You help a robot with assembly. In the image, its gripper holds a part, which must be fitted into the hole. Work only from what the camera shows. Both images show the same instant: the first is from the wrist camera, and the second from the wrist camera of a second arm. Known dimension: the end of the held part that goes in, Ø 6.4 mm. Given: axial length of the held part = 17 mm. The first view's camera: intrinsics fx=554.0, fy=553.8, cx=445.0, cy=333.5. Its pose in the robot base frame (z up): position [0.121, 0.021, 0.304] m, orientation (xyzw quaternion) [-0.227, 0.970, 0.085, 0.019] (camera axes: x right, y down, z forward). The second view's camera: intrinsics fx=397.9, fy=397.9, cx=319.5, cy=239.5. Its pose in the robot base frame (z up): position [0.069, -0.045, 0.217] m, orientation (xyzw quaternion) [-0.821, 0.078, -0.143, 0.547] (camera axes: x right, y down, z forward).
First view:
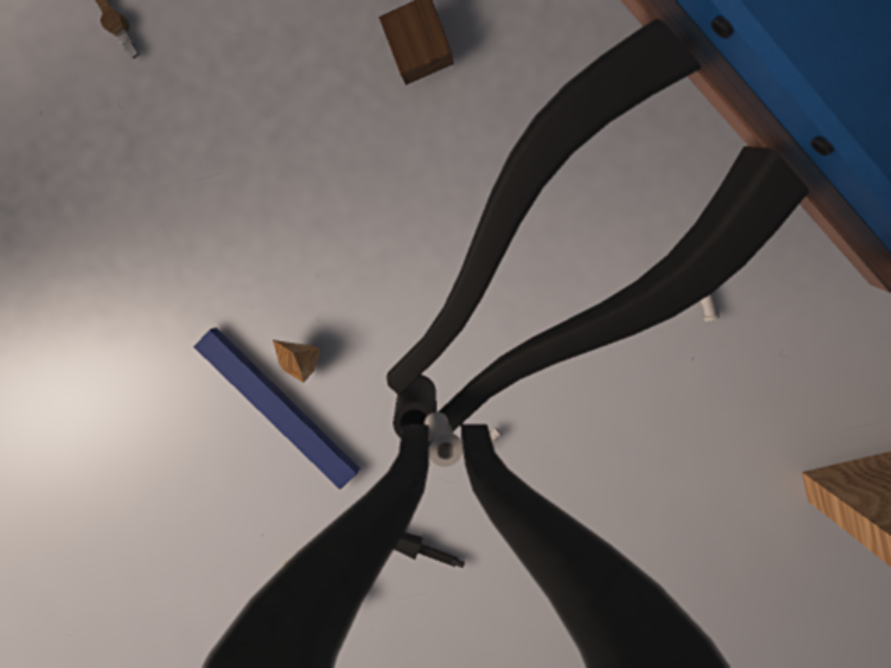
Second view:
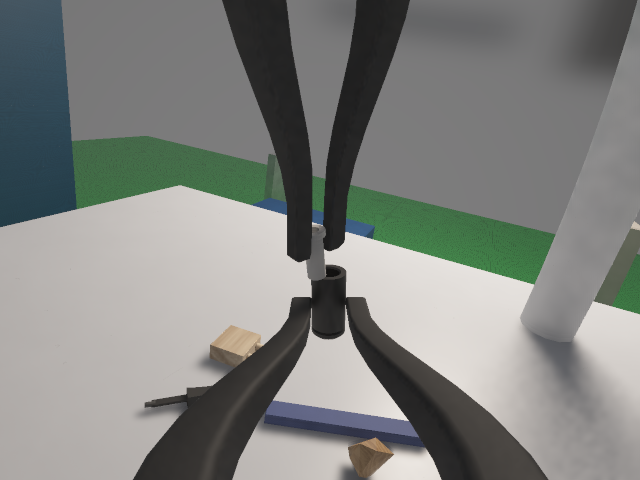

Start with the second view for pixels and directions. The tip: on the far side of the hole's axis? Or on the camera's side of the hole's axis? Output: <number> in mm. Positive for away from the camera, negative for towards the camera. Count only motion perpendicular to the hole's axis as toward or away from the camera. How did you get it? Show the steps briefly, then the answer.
The second view: tip at (316, 275), hole at (328, 271)
The first view: tip at (436, 422), hole at (415, 423)
Let g be the gap along the axis, d the offset away from the second view's camera, and s the offset to the right in the second view
s ≈ -4.1 mm
In the second view it looks -1.3 mm out along the axis: 0.9 g + 0.43 d + 0.01 s = -1.3
In the first view it looks 5.9 mm across the axis (right is positive): -0.63 d - 0.78 s = 5.9
Solving: g = 0.7 mm, d = -4.3 mm
Answer: -4.3

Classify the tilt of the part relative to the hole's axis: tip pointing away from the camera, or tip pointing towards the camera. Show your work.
If it were straight, the part would be seen about 64° from end-on
It's seen about 59° from end-on
Its tail end leans 64 - 59 = 5° towards the camera, so its tip points away from the camera
Answer: away
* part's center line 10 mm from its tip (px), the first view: (441, 438)
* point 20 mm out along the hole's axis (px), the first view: (413, 457)
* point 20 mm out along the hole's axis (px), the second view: (329, 217)
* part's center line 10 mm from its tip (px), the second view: (314, 249)
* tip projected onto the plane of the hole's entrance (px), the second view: (316, 276)
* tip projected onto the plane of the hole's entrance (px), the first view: (436, 422)

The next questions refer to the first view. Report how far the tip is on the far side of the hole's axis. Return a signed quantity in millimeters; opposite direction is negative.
-0.4

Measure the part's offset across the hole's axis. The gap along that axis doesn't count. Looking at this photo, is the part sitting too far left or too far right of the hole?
It's sitting too far right.

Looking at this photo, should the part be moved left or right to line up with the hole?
It should be moved left.
